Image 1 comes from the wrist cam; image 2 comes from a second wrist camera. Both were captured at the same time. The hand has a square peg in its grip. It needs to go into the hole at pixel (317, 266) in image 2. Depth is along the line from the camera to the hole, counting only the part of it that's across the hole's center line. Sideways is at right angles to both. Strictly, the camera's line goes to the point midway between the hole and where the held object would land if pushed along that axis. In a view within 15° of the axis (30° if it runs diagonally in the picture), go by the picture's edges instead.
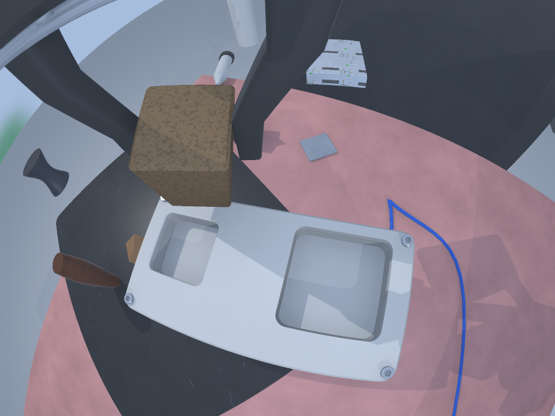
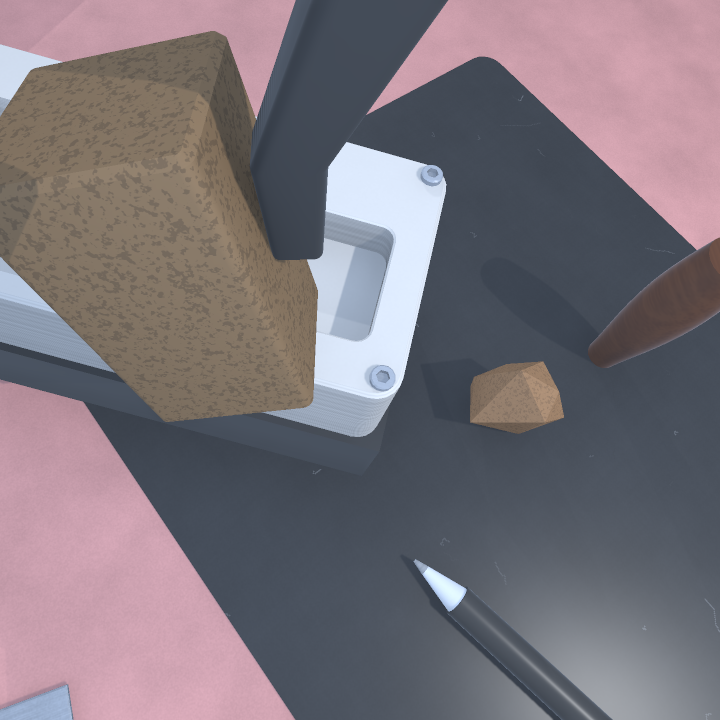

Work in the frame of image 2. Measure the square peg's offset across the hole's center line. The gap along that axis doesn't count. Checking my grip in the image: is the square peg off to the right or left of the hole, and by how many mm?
Left, 18 mm

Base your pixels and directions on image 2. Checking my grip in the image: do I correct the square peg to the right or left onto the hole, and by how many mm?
Right, 18 mm
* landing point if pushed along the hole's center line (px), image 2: x=250, y=378
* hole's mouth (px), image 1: x=181, y=246
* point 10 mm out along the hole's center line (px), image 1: x=172, y=241

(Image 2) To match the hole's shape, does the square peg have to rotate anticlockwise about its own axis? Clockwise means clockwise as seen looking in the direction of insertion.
no

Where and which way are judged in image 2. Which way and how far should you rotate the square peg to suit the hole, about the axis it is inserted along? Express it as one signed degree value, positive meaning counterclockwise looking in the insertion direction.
-14.8°
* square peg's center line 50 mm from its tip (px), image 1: x=185, y=133

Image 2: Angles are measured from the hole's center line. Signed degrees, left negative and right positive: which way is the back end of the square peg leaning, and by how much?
-15.9°

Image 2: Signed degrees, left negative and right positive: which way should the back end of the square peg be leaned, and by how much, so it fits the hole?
+15.9°
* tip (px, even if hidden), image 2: x=245, y=353
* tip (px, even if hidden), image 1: x=202, y=177

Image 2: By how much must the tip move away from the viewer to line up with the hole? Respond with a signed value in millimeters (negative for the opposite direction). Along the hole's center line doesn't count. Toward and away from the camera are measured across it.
+32

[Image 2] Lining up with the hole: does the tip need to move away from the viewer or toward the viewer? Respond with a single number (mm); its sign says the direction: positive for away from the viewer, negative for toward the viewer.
+32
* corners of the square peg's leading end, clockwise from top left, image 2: x=192, y=309, x=314, y=293, x=308, y=405, x=168, y=419
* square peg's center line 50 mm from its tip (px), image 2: x=126, y=156

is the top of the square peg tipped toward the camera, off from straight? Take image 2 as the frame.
no

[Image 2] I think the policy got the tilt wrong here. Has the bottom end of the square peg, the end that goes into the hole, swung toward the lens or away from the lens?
toward
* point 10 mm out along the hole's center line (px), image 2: x=319, y=245
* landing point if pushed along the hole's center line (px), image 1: x=212, y=192
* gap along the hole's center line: 17 mm
